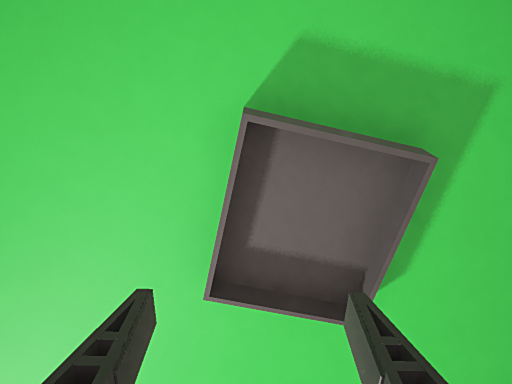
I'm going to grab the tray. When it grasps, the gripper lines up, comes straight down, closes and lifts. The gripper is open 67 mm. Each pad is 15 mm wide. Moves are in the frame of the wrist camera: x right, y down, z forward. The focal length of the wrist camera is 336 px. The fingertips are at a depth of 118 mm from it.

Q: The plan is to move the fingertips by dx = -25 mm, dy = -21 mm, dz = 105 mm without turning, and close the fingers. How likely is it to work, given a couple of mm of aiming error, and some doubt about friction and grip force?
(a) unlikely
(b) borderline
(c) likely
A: b
